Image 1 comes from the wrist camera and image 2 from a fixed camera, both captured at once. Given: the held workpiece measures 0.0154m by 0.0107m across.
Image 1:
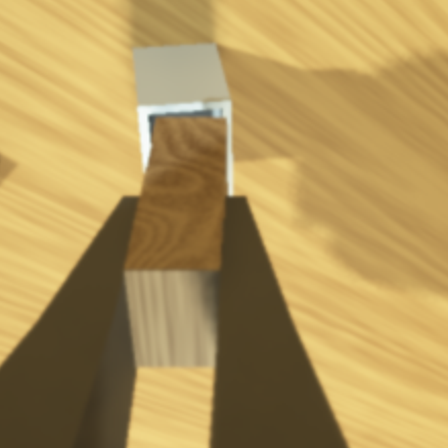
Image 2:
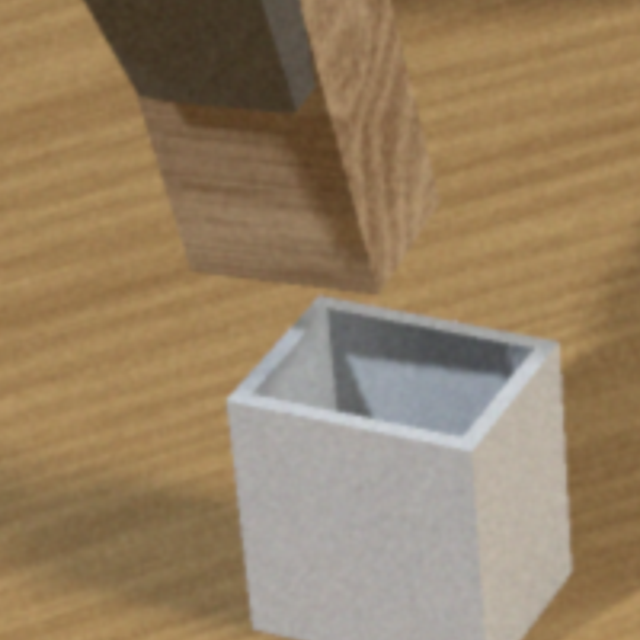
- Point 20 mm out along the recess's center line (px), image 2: (372, 130)
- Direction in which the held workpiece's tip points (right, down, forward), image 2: [0.24, 0.67, 0.70]
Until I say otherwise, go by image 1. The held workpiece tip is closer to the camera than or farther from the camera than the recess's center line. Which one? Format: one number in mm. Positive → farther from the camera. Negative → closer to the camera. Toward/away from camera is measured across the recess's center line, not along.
-5.5
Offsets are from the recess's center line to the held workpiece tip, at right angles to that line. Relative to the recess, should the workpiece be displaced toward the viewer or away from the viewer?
Away from the viewer
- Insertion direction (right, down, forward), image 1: [-0.17, -0.65, 0.74]
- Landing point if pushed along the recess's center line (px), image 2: (327, 356)
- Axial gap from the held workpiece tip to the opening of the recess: 10.1 mm
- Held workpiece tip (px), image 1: (194, 161)
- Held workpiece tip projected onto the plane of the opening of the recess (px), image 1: (187, 126)
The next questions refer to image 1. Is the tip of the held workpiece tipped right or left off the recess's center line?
Right
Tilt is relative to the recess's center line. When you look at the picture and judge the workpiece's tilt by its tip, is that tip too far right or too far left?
The tip is too far right.
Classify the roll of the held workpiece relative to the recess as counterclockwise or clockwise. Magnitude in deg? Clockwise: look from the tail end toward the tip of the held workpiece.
0°
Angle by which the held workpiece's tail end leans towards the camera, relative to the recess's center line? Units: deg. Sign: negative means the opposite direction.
5
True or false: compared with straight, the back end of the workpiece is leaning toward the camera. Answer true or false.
true
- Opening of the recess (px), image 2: (393, 371)
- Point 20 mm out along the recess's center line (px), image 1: (200, 228)
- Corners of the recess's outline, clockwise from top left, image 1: (147, 113), (223, 108), (224, 191), (154, 197)
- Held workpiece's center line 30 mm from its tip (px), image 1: (180, 283)
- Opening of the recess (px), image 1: (187, 154)
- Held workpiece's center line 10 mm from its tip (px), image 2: (284, 125)
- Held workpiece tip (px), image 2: (315, 237)
